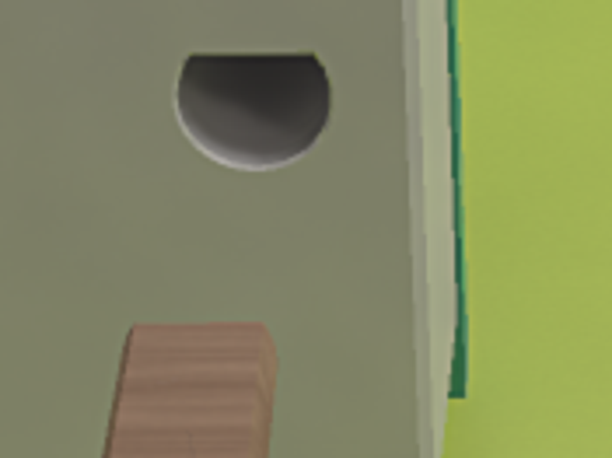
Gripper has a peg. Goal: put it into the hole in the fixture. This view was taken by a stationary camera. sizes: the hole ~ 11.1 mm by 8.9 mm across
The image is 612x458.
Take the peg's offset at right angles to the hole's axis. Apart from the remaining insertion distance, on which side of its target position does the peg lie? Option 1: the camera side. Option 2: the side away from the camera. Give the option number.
2
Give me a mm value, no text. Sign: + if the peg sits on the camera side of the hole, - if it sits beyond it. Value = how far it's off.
-1.3
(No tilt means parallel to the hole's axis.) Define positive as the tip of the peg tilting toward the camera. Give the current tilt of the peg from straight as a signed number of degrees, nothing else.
-6
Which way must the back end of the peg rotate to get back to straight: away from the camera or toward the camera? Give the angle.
Away from the camera, 6°
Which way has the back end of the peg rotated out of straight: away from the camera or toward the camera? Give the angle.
Toward the camera, 6°
